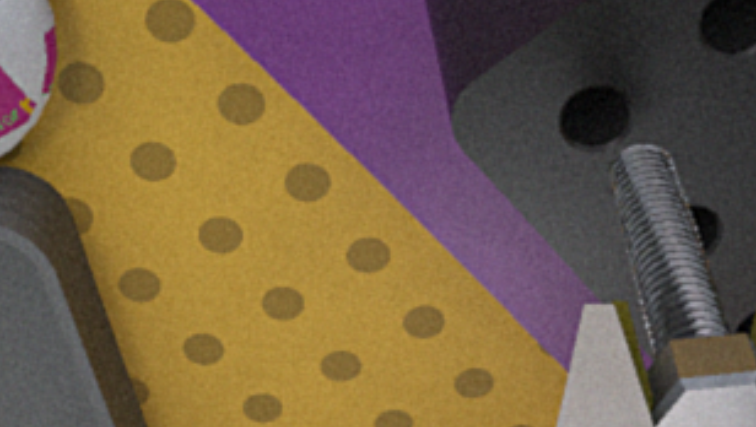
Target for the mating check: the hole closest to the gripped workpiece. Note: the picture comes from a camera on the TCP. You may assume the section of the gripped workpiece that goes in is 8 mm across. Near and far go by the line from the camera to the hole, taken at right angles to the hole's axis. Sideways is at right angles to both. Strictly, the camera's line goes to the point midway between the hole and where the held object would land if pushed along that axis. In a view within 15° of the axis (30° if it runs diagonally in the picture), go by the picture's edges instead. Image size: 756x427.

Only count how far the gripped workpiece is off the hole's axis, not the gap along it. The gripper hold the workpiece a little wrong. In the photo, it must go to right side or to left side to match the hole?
Left side
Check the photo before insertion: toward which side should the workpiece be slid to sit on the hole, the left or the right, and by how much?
The left, 2 mm
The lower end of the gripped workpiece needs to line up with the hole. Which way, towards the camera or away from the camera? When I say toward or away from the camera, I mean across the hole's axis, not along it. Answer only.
towards
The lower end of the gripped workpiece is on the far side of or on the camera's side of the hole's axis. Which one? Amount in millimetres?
far side, 4 mm
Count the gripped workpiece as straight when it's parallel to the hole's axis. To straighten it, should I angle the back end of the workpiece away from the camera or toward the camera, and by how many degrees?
Toward the camera, 2 degrees
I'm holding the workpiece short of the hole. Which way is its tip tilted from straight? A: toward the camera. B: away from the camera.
A
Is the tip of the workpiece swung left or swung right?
It's swung right.
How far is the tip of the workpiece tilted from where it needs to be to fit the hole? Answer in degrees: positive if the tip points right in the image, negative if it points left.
+4°
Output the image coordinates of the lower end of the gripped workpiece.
(640, 170)
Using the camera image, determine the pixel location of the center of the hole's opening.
(596, 119)
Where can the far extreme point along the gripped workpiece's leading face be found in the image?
(650, 194)
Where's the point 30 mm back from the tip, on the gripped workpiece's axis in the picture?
(693, 349)
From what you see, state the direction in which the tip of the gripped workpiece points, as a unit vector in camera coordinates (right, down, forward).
[0.00, -0.71, 0.71]
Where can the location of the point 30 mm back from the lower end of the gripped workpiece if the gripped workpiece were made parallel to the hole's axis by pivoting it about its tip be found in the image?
(708, 335)
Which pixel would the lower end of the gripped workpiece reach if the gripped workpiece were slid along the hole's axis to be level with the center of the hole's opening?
(627, 139)
